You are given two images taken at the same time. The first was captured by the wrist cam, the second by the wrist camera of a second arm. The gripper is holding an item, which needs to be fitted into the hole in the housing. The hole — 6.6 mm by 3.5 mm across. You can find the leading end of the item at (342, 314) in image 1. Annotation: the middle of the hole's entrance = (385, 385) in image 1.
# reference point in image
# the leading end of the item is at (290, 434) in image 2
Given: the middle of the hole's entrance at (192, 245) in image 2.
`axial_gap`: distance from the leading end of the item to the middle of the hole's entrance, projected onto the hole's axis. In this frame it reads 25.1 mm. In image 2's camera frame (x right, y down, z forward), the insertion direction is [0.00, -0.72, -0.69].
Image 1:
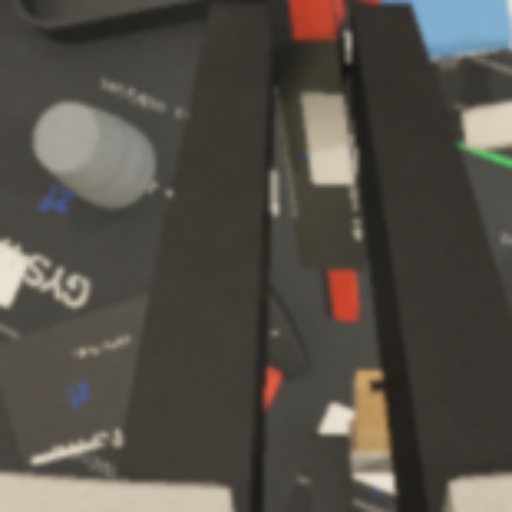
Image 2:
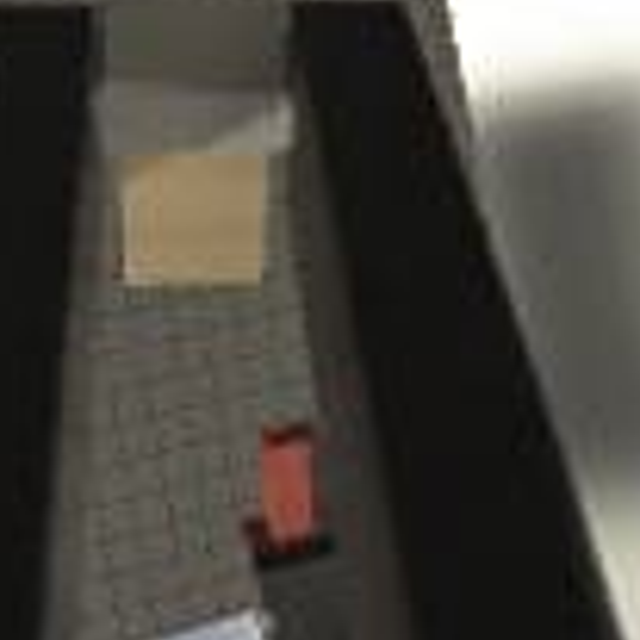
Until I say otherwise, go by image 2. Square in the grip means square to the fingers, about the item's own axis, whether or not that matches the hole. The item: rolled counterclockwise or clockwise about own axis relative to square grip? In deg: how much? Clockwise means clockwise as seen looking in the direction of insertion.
Can't tell exactly from this view: probably between 20 degrees clockwise and 10 degrees counterclockwise. A closer look or another angle would help.
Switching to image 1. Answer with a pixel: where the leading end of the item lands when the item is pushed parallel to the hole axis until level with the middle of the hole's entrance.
(340, 399)
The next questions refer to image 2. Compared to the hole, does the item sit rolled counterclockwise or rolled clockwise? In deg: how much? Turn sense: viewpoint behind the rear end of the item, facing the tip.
Can't tell exactly from this view: somewhere between 37 degrees clockwise and 7 degrees clockwise. I'd look again from closer, or from another side.
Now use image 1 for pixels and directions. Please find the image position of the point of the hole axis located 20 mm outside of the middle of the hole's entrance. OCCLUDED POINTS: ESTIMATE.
(390, 318)
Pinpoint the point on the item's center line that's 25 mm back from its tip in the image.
(331, 221)
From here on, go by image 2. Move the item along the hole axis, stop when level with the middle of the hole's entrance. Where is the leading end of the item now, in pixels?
(304, 276)
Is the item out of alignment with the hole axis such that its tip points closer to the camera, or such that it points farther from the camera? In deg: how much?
7 degrees farther
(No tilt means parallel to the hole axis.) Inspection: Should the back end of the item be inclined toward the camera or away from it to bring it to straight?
The back end should be inclined 7° away from the camera.
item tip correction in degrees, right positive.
6
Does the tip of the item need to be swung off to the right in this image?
Yes.
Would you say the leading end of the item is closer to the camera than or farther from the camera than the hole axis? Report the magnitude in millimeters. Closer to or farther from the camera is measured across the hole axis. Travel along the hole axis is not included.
3.1 mm closer
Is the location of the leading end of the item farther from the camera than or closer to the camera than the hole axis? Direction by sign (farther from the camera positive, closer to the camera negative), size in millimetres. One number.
-3.1
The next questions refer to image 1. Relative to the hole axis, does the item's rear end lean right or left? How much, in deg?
5 degrees left
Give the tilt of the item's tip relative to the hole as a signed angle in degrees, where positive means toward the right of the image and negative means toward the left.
+5°
